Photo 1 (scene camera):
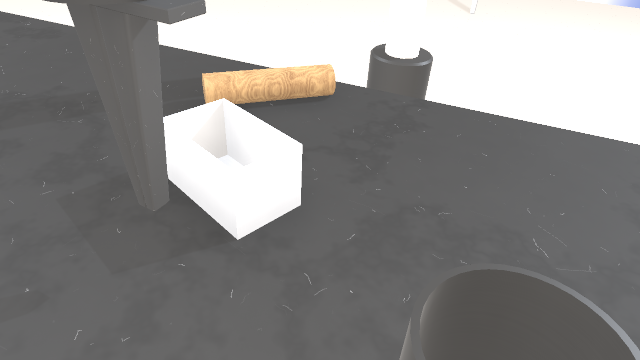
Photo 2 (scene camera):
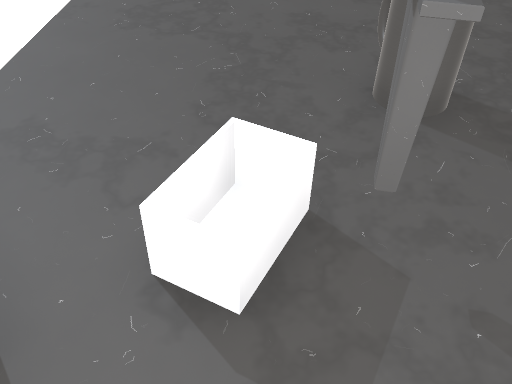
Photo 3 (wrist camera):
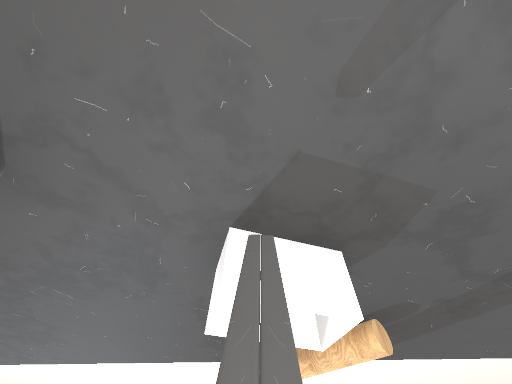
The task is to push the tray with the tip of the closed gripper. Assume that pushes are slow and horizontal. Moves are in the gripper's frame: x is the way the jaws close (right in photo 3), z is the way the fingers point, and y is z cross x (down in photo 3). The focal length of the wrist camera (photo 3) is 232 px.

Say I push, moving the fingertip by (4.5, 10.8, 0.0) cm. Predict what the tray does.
It slides, and turns clockwise by about 35° (seen from above).

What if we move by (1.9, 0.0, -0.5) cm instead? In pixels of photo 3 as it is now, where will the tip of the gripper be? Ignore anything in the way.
(298, 249)

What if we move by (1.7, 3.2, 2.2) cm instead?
(285, 248)

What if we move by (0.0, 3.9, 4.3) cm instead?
(260, 231)

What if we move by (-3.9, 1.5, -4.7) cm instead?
(167, 349)
